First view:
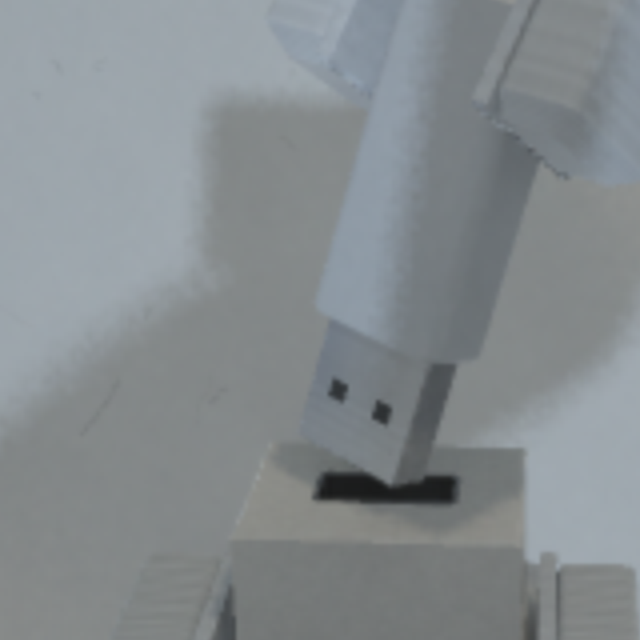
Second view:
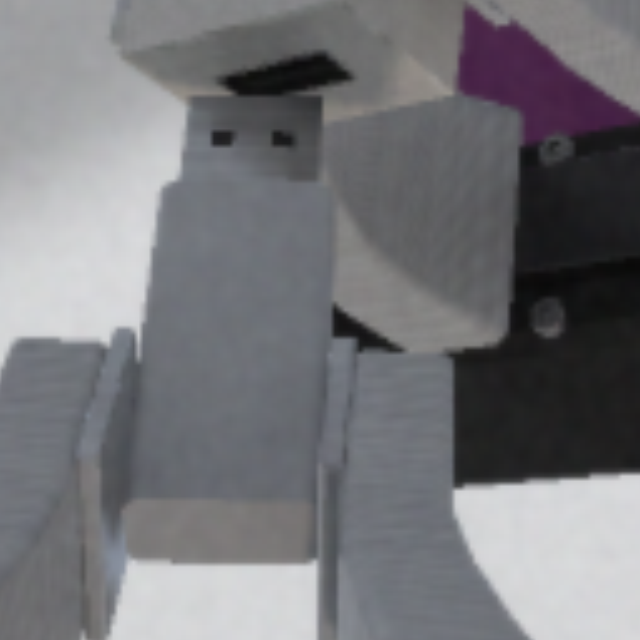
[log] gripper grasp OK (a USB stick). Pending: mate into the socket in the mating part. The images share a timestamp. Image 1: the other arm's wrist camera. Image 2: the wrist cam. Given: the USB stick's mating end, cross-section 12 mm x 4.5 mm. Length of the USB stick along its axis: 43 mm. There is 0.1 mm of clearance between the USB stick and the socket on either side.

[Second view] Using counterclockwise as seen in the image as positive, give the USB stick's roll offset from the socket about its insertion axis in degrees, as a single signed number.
-35

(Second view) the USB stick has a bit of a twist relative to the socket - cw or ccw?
cw

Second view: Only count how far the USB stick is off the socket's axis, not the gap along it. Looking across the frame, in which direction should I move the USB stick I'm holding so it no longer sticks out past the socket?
To the right.

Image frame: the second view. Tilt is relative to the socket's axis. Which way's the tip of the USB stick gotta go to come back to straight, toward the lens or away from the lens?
Toward

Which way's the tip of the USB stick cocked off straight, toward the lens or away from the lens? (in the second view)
Away

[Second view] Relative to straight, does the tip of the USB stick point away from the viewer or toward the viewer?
away

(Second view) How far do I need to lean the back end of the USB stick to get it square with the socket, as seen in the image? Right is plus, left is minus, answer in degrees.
-4°

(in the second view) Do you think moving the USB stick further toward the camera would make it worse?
No

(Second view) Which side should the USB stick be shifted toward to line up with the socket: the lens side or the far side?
the lens side

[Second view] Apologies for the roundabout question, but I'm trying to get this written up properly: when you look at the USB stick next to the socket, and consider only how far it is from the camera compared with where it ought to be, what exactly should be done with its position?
Move it closer to the camera
